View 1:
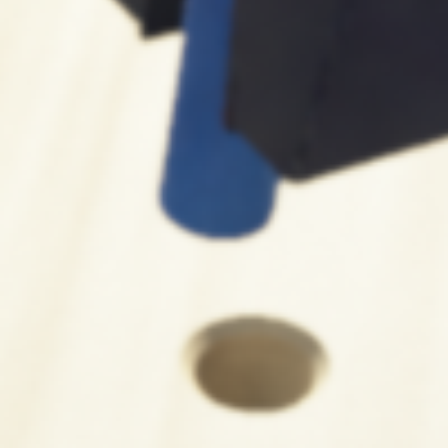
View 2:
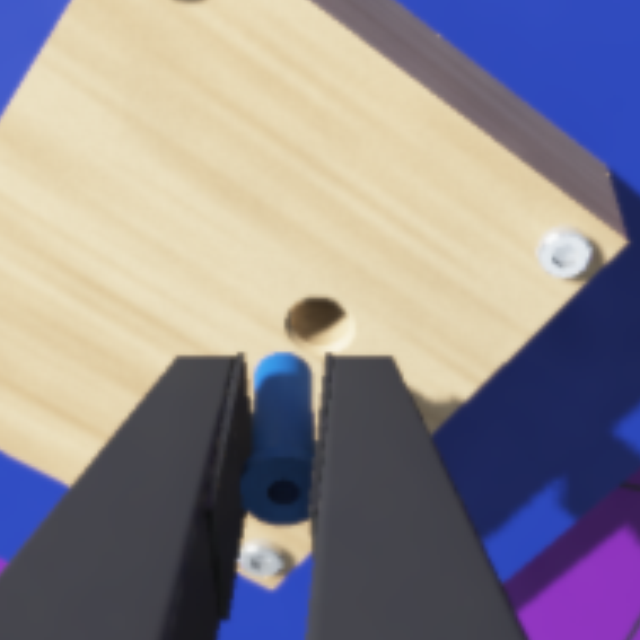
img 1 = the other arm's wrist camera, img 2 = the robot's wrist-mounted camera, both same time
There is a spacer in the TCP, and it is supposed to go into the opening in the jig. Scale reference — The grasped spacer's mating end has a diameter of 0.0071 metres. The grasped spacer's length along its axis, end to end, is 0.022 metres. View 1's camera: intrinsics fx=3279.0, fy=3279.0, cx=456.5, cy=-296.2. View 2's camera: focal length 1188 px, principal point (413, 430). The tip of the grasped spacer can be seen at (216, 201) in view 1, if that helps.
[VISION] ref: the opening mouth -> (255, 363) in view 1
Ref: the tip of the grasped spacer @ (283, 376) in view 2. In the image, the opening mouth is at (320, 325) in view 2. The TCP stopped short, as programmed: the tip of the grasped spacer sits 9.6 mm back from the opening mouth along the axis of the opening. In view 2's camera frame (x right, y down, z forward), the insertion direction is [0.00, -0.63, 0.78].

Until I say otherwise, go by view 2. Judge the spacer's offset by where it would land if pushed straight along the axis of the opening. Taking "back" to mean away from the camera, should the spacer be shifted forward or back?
forward
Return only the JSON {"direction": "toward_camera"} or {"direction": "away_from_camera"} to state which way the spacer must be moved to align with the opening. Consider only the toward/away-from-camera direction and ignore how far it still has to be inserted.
{"direction": "toward_camera"}
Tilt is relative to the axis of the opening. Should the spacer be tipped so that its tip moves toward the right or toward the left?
Its tip should move toward the right.
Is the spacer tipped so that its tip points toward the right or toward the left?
Its tip points toward the left.
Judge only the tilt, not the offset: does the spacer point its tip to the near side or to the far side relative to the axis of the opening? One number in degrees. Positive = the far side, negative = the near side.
3
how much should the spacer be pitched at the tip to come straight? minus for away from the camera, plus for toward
+3°
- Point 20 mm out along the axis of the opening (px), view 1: (277, 87)
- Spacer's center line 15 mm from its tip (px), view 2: (283, 451)
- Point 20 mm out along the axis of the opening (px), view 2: (309, 423)
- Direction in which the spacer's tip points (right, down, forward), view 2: [-0.09, -0.59, 0.80]
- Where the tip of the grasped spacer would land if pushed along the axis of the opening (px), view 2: (289, 332)
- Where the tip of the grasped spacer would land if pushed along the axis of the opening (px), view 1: (207, 329)
